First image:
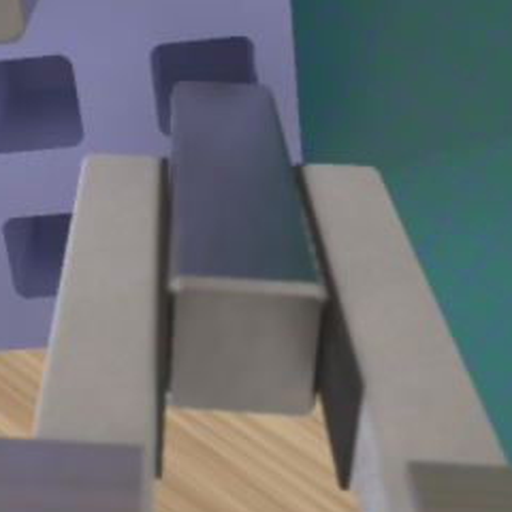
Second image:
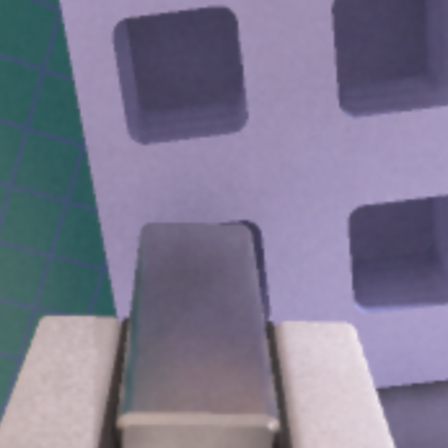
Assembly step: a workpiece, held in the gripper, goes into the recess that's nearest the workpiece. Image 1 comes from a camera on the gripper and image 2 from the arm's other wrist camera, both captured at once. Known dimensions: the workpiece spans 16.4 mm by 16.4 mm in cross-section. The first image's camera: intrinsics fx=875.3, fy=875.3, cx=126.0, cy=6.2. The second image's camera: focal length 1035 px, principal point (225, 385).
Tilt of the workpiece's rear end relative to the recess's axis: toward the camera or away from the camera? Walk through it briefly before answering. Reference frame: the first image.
If it were straight, the workpiece would be seen about 27° from end-on
It's seen about 24° from end-on
Its rear end leans 27 - 24 = 3° toward the camera, so its tip points away from the camera
Answer: Toward
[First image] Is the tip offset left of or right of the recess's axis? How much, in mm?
Right, 1.7 mm
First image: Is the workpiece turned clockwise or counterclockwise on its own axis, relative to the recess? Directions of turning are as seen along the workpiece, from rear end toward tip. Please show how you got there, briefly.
Across its tip, its midline runs from (175, 124) to (264, 129)
Matched to the recess, that would run from (176, 130) to (264, 122)
So it's rolled about 9° clockwise
Answer: Clockwise
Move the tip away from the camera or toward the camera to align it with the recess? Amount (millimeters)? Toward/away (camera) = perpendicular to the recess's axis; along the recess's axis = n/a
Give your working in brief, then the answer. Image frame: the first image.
The first image: tip at (220, 126), recess at (205, 87)
The second image: tip at (195, 273), recess at (209, 280)
Let g be the gap along the axis, d the offset away from the first image's camera, and s the offset to the right in the first image
s ≈ 1.7 mm
In the first image it looks 6.6 mm out along the axis: 0.42 g + 0.91 d - 0.01 s = 6.6
In the second image it looks -1.0 mm out along the axis: 0.34 g - 0.93 d + 0.12 s = -1.0
Solving: g = 7.2 mm, d = 3.9 mm
Answer: Toward, 3.9 mm
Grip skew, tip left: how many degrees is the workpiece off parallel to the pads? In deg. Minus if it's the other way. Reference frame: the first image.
-1
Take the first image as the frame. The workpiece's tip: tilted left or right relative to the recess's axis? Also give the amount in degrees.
0°
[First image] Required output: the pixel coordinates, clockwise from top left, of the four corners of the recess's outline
(148, 45), (253, 34), (262, 129), (160, 139)
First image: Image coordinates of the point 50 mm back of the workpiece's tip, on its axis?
(239, 312)
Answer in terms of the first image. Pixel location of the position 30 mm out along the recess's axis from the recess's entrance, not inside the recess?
(214, 177)
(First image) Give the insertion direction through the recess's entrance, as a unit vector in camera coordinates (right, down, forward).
[0.05, -0.33, 0.94]
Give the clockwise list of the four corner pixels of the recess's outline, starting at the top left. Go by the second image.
(144, 232), (260, 218), (272, 325), (161, 339)
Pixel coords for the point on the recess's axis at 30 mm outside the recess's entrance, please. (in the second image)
(209, 357)
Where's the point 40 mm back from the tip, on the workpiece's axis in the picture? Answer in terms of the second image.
(196, 405)
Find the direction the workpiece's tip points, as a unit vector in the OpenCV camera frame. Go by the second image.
[-0.03, -0.48, 0.88]
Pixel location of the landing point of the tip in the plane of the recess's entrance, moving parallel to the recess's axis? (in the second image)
(195, 257)
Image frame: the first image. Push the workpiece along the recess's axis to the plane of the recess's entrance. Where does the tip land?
(217, 107)
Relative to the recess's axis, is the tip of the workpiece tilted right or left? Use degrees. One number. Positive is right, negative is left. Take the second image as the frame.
-1
